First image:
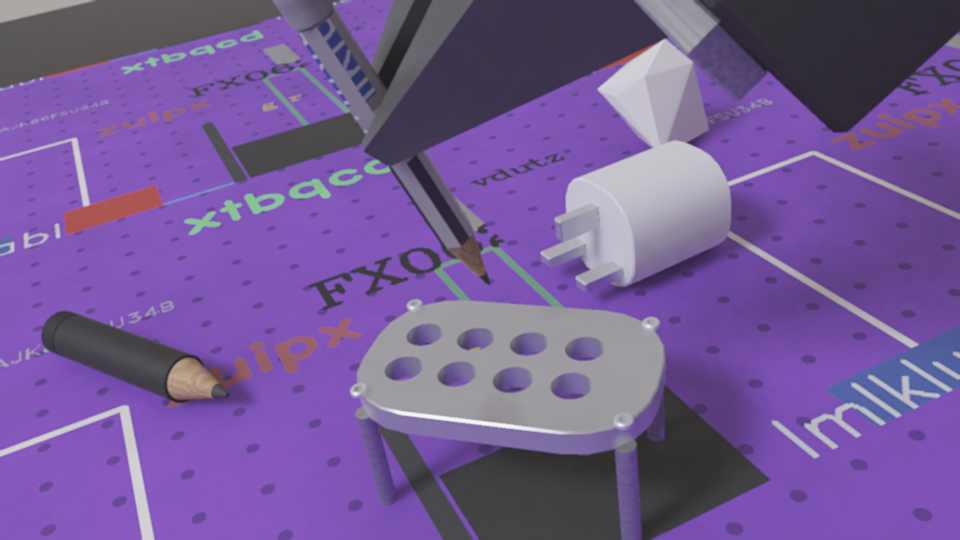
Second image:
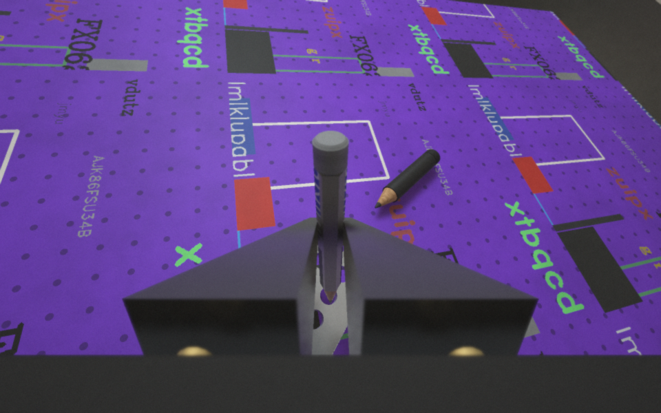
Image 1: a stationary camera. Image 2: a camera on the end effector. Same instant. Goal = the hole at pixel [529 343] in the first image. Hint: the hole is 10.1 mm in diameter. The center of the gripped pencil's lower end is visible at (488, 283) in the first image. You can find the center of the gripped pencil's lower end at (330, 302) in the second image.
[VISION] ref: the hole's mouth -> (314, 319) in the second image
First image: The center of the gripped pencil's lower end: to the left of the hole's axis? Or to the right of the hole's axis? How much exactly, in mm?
left, 8.0 mm

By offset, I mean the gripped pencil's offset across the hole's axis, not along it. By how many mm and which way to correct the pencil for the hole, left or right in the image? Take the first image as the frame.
8.0 mm right

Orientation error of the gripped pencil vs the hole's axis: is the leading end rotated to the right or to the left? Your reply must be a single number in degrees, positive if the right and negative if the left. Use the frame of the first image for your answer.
+17.3

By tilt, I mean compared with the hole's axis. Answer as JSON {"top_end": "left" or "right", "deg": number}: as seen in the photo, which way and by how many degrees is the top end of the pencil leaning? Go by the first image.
{"top_end": "left", "deg": 17.3}

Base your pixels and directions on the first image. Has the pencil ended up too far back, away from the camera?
Yes

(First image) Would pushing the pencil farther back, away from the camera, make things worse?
Yes

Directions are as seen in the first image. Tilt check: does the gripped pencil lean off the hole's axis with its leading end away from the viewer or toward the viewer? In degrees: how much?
away, 13.6°

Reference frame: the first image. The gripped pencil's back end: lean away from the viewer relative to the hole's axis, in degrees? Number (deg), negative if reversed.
-13.6
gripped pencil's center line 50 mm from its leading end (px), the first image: (396, 142)
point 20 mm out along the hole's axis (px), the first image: (520, 279)
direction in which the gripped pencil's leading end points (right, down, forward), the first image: [0.41, 0.62, 0.67]
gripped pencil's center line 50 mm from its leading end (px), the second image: (330, 240)
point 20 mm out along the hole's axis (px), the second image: (319, 317)
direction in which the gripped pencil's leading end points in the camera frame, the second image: [0.00, 0.72, 0.70]
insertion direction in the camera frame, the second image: [-0.18, 0.44, 0.88]
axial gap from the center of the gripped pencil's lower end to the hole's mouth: 17.4 mm
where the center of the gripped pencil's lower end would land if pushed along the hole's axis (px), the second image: (325, 305)
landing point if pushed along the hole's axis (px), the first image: (497, 338)

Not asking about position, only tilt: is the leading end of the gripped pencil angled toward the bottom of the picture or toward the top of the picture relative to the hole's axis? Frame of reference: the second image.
down

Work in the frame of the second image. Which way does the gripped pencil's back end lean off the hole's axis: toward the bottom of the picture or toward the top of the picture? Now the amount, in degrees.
up, 19.4°
